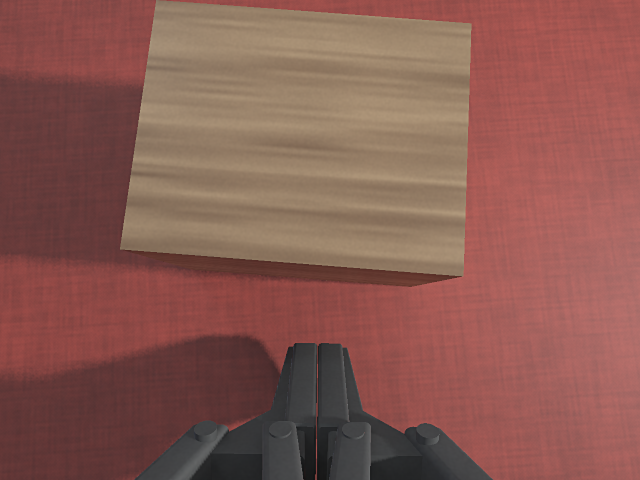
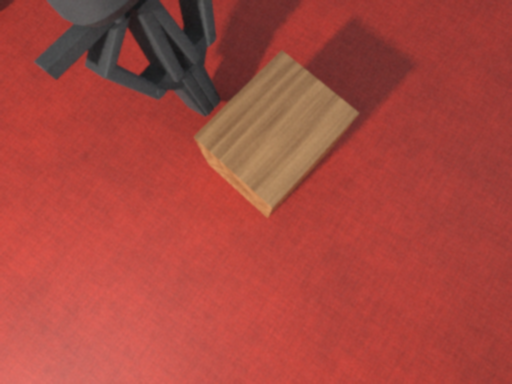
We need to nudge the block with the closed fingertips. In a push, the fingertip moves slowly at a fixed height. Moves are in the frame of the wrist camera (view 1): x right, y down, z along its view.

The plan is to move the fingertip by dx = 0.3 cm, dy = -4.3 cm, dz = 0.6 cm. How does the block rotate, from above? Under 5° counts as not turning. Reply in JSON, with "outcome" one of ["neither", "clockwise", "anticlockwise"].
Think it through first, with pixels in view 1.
The push goes from (317, 378) to (327, 234).
In view 1, it goes mostly up.
The center of mass is at (306, 168). Projected to the push's height, it's at (307, 182).
The push's line passes right of the center of mass.
Pushing up, right of the center of mass, turns it counterclockwise.
Answer: {"outcome": "anticlockwise"}

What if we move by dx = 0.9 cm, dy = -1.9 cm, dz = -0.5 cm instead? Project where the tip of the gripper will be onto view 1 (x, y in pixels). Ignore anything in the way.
(350, 316)

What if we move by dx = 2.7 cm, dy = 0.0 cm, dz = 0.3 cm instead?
(407, 375)
